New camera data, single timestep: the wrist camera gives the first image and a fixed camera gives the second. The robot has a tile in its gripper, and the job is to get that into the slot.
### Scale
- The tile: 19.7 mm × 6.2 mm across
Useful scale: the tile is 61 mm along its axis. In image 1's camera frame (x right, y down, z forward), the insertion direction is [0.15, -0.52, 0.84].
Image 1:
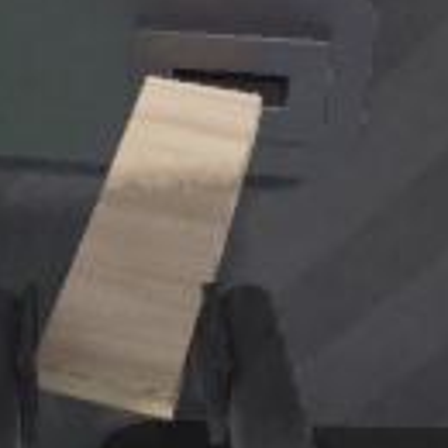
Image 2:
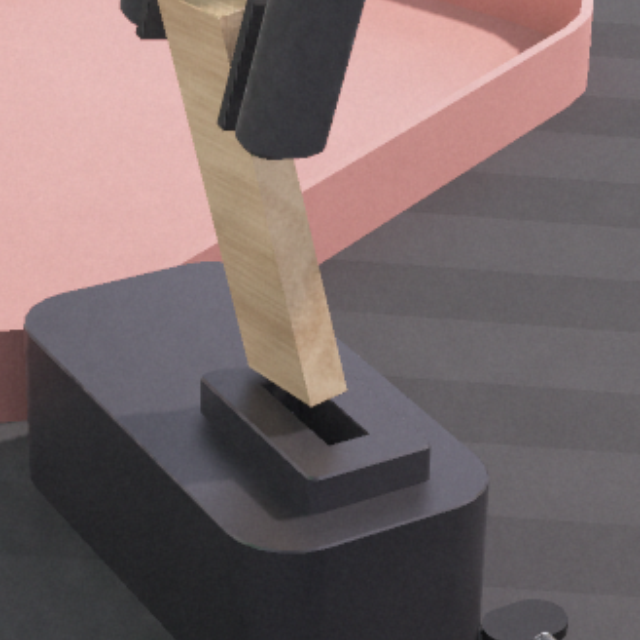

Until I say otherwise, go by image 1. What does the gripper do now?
Tilt the tile's rear end 9° right and 10° closer to the camera, pivoting on its tip. Move the tile 4.3 mm right. Then push it straight in.
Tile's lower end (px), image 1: [203, 98]
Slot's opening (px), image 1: [229, 89]
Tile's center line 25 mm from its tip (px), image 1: [168, 204]
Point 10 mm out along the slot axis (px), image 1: [227, 121]
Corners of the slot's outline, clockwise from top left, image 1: [172, 68], [289, 76], [285, 109], [171, 101]
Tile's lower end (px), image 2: [297, 379]
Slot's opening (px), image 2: [314, 408]
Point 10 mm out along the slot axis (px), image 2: [315, 350]
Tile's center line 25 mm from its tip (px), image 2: [261, 229]
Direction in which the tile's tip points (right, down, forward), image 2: [0.15, 0.86, 0.48]
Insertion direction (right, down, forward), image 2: [-0.08, 0.85, 0.52]
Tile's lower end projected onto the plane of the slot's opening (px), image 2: [297, 396]
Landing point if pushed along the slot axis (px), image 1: [204, 89]

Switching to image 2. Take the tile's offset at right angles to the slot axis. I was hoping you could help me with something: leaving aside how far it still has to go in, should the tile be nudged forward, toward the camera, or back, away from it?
forward

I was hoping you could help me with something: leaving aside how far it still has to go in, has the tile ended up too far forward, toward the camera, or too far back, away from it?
back
